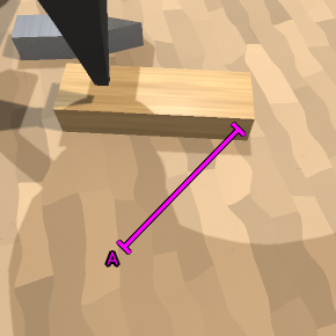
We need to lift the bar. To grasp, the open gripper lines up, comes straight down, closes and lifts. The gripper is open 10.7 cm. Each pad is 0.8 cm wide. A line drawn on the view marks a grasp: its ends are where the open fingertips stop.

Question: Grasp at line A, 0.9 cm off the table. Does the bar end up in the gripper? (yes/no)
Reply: no
